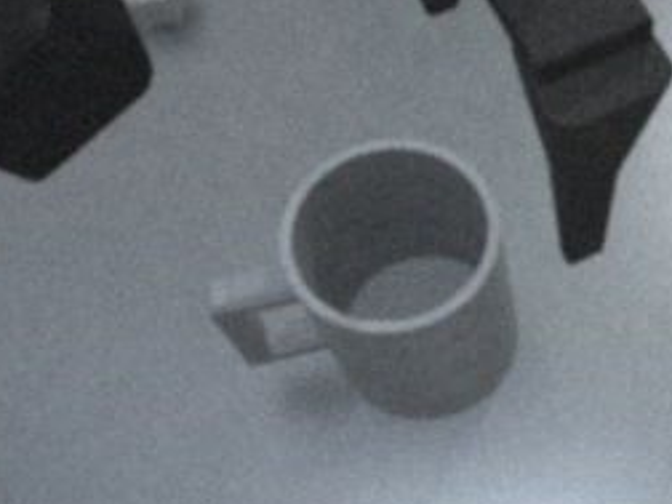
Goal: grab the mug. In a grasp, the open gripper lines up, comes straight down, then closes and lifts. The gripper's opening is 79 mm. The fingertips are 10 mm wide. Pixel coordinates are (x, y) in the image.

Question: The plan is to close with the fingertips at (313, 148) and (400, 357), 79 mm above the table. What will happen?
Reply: The fingers miss it, and close on air.
